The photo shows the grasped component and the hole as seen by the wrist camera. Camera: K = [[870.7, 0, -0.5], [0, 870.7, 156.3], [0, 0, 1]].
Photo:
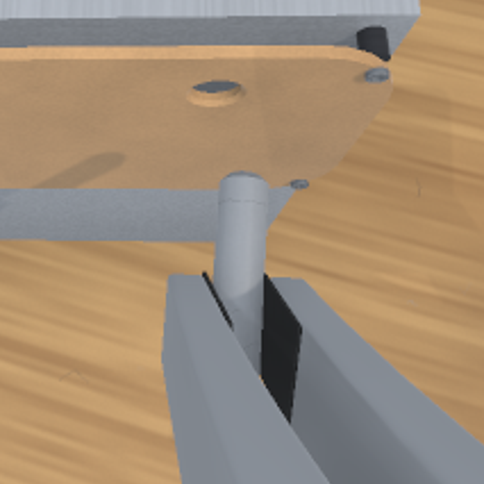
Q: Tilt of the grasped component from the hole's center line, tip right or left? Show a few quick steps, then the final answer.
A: Tip at [244, 176]
20 mm back along its center line: [237, 289]
If it were straight, that would be at [252, 290]
The difference has a component of 14.8 px left
At about 6.27 px/mm, that's 14.8 / 6.27 = 2.4 mm
Its tail end leans asin(2.4 / 20) = 7° that way, so its tip points right
So: right

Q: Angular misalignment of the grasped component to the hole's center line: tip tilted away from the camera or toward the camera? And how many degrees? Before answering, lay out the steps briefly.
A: Tip at [244, 176]
20 mm back along its center line: [237, 289]
If it were straight, that would be at [252, 290]
The difference has a component of 0.1 px away from the camera
At about 1.35 px/mm, that's 0.1 / 1.35 = 0.1 mm
Its tail end leans asin(0.1 / 20) = 0° that way
So: 0 degrees

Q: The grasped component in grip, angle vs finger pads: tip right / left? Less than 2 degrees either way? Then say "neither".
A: right

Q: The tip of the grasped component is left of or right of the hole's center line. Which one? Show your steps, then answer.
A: Tip at [244, 176], hole at [216, 93]
Gap along the axis ≈ 16.4 mm
Pushed straight in, it lands at [238, 90]
Its miss has a component of 22.4 px right
Scale that way ≈ 5.72 px/mm
Offset = 22.4 / 5.72 = 3.9 mm
So: right
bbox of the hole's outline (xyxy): [190, 82, 241, 104]
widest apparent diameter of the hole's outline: 52 px
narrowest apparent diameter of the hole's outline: 21 px
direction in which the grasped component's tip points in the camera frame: [0.15, -0.93, 0.33]
